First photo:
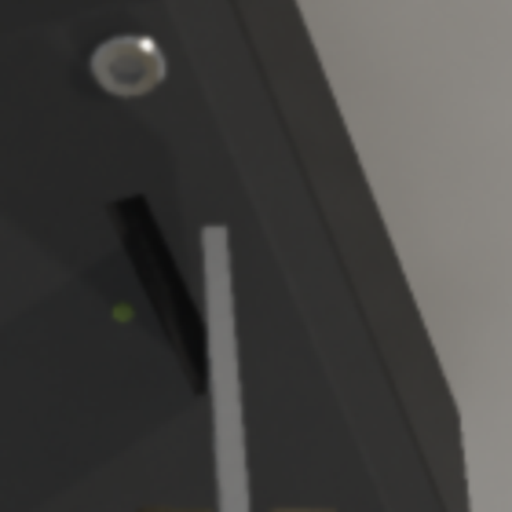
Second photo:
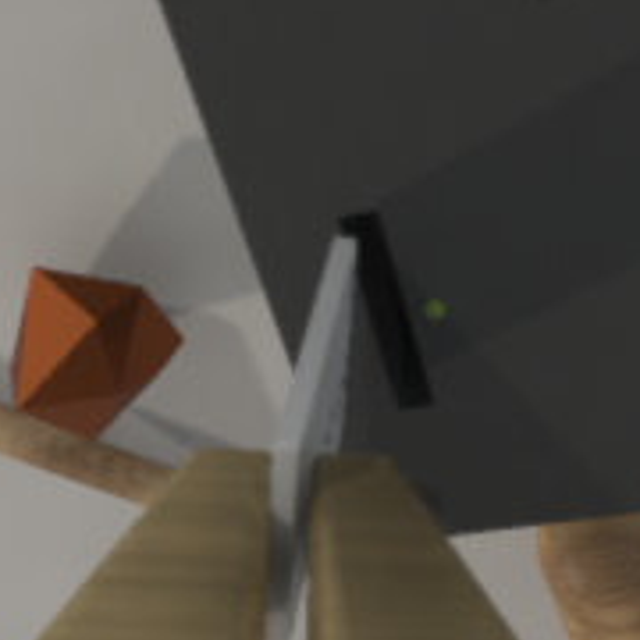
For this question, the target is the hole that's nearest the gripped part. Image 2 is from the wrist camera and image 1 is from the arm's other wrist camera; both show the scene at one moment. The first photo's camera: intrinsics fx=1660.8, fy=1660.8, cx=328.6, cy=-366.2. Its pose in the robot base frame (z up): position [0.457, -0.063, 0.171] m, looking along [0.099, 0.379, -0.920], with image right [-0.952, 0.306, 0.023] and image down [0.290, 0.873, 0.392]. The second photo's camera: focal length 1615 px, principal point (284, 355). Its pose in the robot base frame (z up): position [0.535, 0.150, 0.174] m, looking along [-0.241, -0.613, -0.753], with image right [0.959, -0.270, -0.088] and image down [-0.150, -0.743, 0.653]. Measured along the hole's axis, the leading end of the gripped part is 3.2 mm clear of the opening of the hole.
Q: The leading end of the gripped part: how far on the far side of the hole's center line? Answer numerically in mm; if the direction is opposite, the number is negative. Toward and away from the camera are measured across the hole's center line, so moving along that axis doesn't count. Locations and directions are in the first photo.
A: -1
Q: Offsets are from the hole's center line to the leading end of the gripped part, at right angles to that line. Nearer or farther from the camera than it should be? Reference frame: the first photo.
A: nearer
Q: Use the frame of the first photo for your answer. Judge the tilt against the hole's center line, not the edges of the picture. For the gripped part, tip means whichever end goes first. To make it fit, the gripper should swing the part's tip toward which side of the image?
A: Right
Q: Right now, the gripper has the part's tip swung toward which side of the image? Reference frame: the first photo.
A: Left
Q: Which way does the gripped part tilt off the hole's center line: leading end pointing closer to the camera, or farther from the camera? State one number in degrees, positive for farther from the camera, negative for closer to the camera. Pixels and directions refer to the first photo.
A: -4
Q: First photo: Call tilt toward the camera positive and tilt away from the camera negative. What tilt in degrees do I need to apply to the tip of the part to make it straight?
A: -4°
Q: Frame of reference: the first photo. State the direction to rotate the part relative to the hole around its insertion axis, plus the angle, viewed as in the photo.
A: counterclockwise, 17°
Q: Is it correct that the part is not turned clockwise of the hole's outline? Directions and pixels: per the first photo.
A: No
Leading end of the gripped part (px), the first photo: (218, 316)
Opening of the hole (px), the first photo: (170, 298)
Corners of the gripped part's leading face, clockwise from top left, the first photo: (202, 226), (225, 224), (232, 400), (211, 402)
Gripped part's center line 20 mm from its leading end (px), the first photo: (232, 509)
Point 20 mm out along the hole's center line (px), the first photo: (155, 474)
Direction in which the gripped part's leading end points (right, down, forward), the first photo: [-0.12, -0.46, 0.88]
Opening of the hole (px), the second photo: (388, 315)
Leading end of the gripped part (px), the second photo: (338, 338)
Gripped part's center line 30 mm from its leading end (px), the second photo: (284, 539)
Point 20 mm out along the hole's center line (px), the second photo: (380, 453)
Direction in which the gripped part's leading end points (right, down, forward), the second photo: [0.18, -0.58, 0.79]
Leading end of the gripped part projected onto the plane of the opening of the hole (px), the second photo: (340, 317)
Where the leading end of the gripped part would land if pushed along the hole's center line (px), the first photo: (219, 290)
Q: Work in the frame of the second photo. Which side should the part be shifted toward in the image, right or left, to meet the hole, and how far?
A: Right, 5 mm
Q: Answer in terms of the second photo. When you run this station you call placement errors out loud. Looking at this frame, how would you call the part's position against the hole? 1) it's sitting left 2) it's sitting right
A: 1
